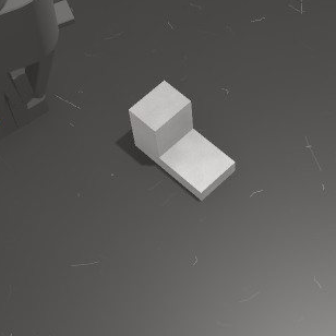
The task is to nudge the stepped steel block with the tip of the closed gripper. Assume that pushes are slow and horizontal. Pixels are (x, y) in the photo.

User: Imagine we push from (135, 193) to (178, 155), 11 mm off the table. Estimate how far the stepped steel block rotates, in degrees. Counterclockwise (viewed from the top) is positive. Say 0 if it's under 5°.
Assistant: 27
